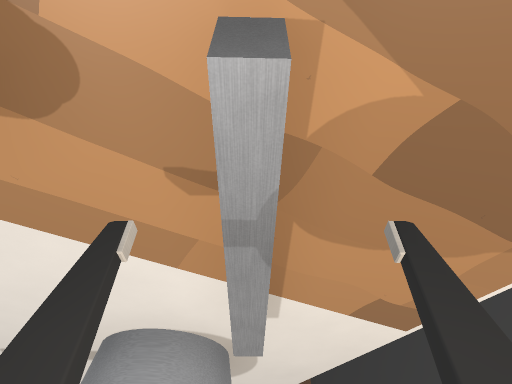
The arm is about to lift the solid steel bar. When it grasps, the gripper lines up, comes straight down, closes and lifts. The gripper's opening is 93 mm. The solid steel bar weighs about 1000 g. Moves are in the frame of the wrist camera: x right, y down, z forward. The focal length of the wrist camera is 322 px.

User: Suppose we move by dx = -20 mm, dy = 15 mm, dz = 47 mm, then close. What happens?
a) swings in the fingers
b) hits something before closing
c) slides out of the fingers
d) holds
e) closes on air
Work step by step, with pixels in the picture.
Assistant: Open fingertips: [130, 244] and [309, 245]
Their height above the table: 11 mm
Way in: clear.
The fingers overlap it by 20 mm from their tips.
Width at the pads: 20 mm
Once gripped, the pads press on it head-on.
Weight: about 1000 g
Center of mass: [249, 252], 1 mm horizontally from the middle of where it's gripped
The pads can hold that.
Answer: d

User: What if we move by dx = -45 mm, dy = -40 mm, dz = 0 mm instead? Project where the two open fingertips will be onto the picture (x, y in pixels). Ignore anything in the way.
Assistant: [15, 117] and [264, 117]

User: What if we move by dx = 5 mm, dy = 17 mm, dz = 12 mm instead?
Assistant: [160, 263] and [387, 264]
